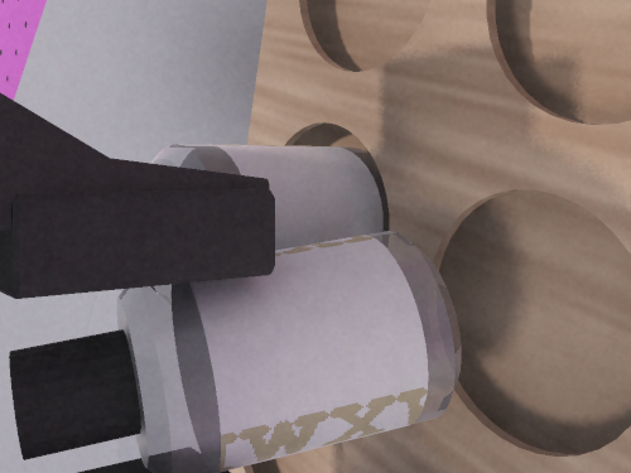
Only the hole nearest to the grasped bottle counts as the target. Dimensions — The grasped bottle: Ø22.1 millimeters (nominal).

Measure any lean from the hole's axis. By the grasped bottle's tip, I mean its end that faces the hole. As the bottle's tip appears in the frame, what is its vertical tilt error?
Tip tilted up
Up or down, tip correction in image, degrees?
Down 3°
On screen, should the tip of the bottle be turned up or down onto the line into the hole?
down
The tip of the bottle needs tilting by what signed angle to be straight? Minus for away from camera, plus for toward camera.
-20°
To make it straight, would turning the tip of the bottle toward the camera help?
No
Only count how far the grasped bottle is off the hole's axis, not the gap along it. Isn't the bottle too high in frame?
Yes
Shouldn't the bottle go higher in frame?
No
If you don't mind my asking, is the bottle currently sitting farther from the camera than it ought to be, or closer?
farther
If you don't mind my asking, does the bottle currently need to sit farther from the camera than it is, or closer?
closer
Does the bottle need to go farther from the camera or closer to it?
Closer to the camera, by 10 mm.
